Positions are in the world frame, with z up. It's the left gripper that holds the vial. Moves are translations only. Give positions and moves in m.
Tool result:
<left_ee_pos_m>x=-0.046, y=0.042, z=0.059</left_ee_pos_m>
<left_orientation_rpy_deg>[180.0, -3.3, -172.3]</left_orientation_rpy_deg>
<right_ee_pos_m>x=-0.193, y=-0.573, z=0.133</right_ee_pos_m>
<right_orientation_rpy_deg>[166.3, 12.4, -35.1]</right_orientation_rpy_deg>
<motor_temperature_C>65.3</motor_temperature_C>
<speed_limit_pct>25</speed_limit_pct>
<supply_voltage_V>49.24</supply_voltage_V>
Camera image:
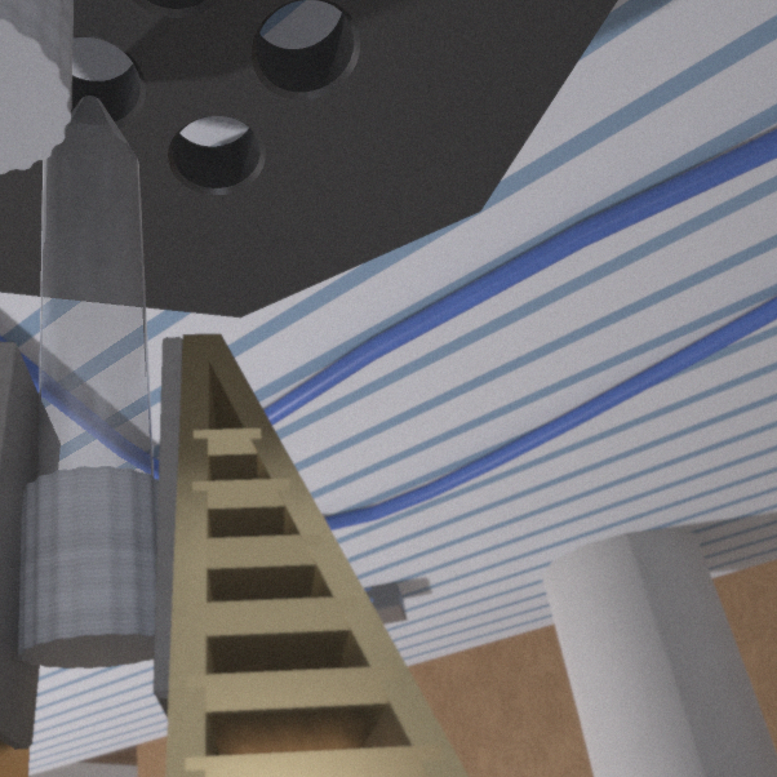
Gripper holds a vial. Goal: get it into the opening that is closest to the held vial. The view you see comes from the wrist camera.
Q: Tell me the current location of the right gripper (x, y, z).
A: x=-0.193, y=-0.573, z=0.133

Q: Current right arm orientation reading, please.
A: [166.3, 12.4, -35.1]
